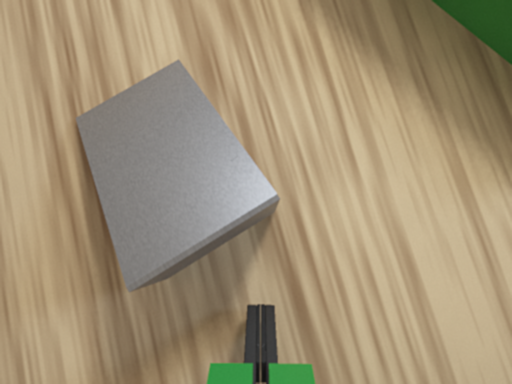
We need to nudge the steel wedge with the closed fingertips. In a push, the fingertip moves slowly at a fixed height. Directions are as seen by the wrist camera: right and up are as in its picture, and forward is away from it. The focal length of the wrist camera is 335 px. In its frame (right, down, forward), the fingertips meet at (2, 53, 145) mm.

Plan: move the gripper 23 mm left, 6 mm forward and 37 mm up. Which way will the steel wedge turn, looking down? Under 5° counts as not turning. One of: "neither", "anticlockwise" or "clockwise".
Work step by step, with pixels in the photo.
The push goes from (260, 313) to (209, 226).
In the photo, it goes mostly up.
The center of mass is at (180, 181). Projected to the push's height, it's at (184, 185).
The push's line passes through the center of mass.
Pushing up, through the center of mass, slides it with almost no turn.
Answer: neither
